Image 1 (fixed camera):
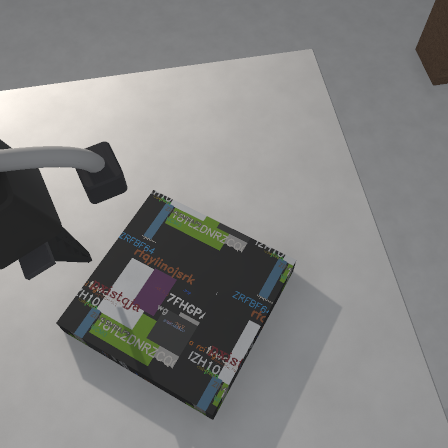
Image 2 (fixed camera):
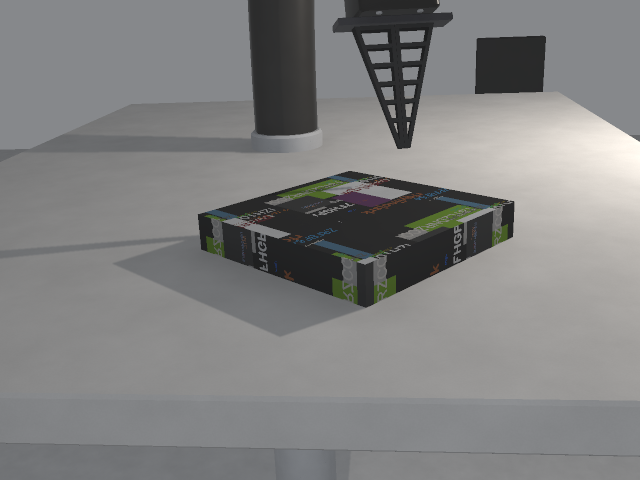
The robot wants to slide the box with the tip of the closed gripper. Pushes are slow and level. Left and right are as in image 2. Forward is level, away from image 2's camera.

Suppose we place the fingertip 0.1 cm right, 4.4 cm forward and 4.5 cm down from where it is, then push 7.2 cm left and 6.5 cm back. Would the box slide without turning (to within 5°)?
No.
